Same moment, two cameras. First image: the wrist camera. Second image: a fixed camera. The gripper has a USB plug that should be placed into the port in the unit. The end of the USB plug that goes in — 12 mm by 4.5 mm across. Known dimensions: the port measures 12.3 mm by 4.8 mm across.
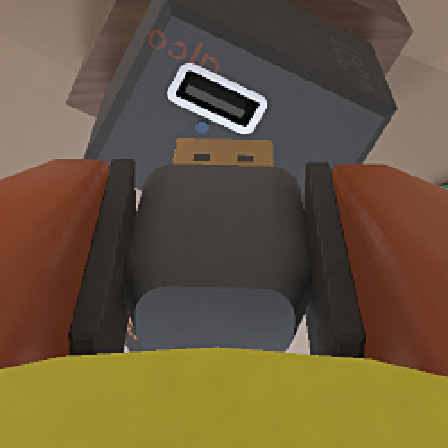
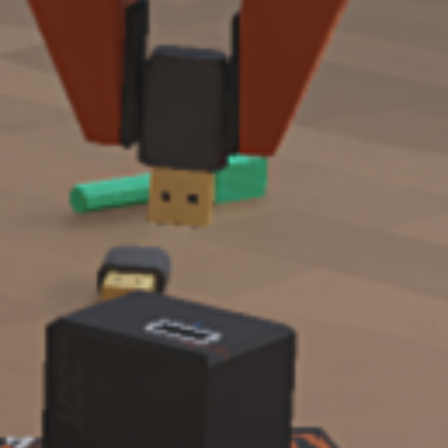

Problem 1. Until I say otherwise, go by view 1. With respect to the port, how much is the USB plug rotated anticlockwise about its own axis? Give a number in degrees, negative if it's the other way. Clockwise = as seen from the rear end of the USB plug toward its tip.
26
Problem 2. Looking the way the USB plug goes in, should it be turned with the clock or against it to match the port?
With it
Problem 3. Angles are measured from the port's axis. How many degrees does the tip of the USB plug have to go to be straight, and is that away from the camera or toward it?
3°, toward the camera
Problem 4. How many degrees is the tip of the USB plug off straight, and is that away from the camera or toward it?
3°, away from the camera
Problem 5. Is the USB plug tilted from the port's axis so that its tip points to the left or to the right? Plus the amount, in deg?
Right, 1 degree
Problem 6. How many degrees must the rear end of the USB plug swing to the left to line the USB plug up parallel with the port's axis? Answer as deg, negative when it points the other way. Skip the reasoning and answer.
-1
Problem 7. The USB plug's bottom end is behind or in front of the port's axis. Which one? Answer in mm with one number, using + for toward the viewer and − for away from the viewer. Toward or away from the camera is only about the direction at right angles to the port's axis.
3.2
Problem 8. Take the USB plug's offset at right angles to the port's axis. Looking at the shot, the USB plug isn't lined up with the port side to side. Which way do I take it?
Left
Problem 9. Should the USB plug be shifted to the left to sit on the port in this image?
Yes
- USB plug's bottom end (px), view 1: [224, 154]
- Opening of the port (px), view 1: [217, 99]
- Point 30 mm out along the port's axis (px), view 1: [213, 204]
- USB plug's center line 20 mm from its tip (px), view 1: [219, 238]
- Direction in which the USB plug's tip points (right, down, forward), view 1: [0.01, -0.31, 0.95]
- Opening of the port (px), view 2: [182, 332]
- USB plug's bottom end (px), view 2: [179, 222]
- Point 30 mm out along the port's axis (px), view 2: [189, 185]
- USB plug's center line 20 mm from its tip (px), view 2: [185, 124]
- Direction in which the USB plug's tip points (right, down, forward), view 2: [-0.07, 0.95, 0.32]
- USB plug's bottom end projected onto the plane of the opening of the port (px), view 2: [174, 336]
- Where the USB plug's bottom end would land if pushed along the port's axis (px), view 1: [225, 80]
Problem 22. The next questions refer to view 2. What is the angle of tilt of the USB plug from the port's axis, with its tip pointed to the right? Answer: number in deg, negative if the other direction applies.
-1
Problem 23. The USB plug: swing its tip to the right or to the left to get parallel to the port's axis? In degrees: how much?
Right, 1 degree
